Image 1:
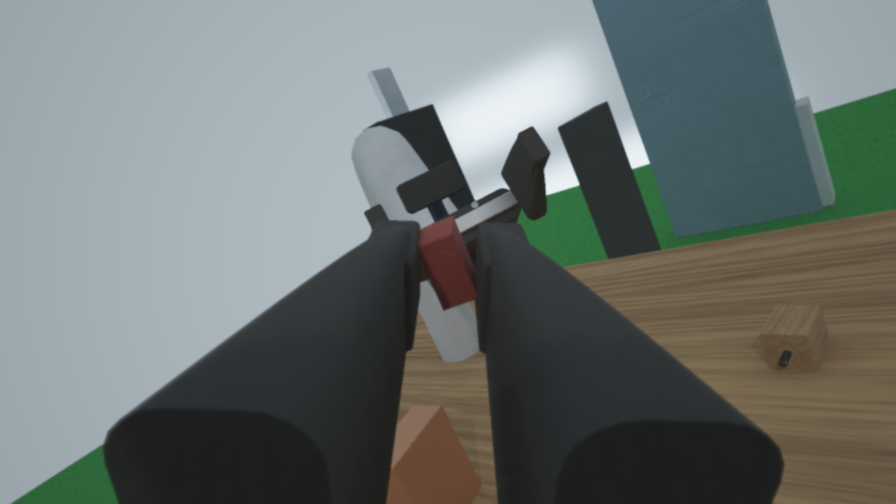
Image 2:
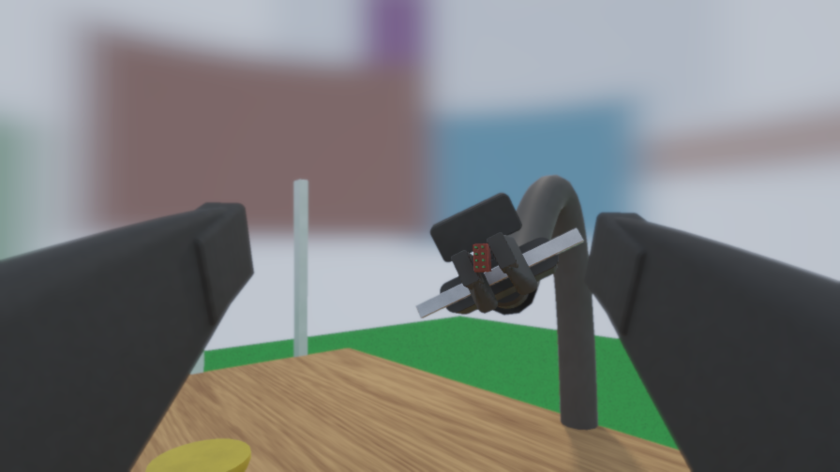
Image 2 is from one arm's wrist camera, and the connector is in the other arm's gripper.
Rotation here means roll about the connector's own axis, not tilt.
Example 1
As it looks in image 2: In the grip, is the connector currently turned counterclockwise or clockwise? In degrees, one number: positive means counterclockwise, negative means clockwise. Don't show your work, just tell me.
-23
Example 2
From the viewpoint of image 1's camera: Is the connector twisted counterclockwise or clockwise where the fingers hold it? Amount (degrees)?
23° counterclockwise
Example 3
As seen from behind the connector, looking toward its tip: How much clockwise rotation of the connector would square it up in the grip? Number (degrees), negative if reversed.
+23
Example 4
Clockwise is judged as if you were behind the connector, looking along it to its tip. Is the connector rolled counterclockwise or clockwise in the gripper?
counterclockwise
